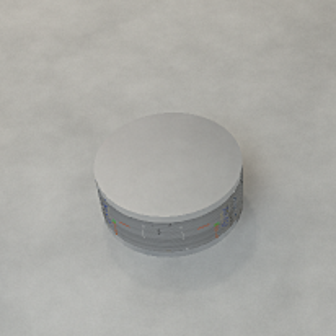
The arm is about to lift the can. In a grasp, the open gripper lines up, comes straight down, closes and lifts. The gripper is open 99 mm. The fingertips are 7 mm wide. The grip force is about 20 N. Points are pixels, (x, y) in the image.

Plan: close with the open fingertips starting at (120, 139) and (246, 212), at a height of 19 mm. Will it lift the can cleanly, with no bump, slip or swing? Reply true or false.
true
